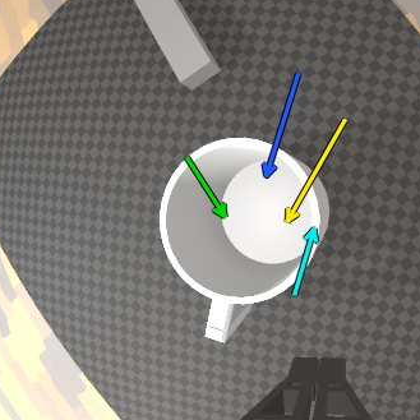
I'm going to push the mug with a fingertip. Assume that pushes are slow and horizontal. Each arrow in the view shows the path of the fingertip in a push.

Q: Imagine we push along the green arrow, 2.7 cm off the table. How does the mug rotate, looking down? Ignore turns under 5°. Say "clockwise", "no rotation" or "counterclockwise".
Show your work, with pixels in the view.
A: The push goes from (187, 158) to (224, 215).
In the view, it goes mostly down.
The center of mass is at (257, 224). Projected to the push's height, it's at (262, 222).
The push's line passes left of the center of mass.
Pushing down, left of the center of mass, turns it counterclockwise.
Answer: counterclockwise
